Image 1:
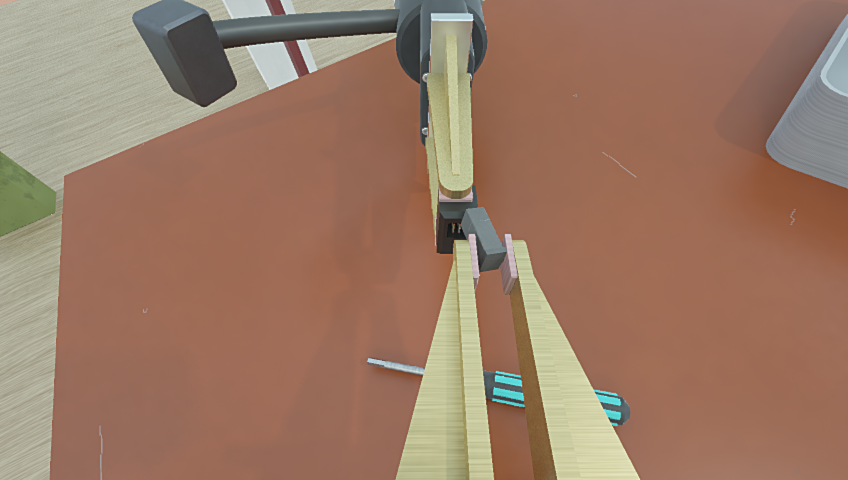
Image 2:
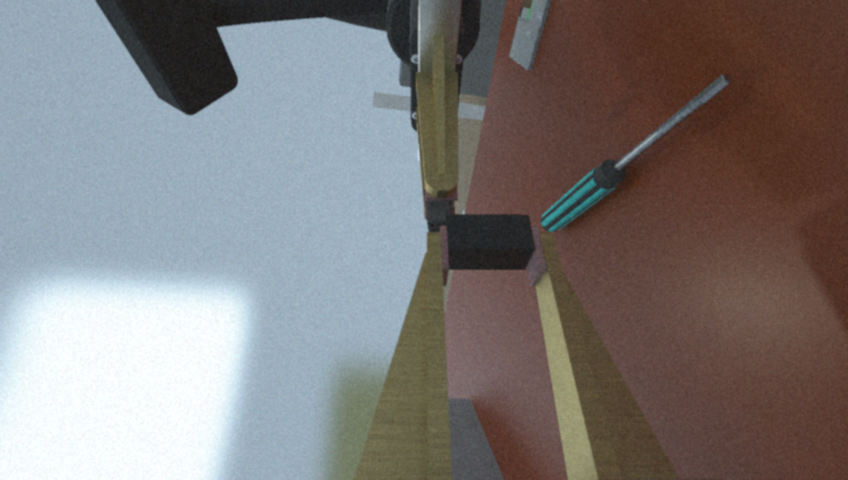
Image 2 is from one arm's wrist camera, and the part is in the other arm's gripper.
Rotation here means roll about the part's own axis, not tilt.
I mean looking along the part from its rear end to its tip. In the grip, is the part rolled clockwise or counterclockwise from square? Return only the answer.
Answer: Clockwise
